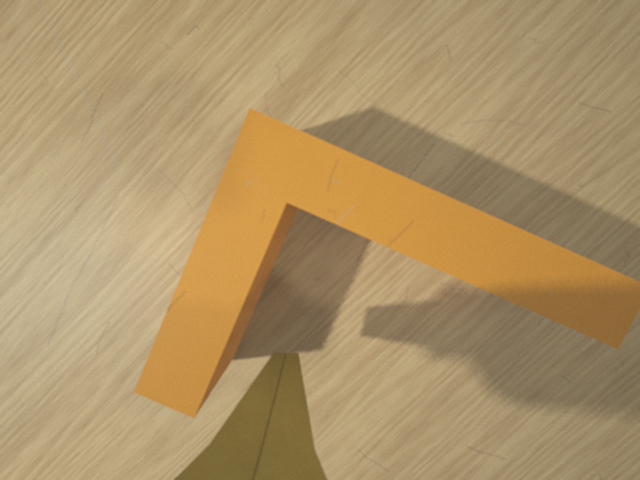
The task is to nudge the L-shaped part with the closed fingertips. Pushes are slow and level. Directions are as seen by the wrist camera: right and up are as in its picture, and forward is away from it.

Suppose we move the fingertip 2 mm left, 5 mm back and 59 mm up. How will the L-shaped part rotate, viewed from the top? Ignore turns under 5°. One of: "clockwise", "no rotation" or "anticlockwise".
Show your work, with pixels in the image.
The push goes from [286, 366] to [278, 154].
In the image, it goes mostly up.
The center of mass is at [347, 249]. Projected to the push's height, it's at [349, 253].
The push's line passes left of the center of mass.
Pushing up, left of the center of mass, turns it clockwise.
Answer: clockwise
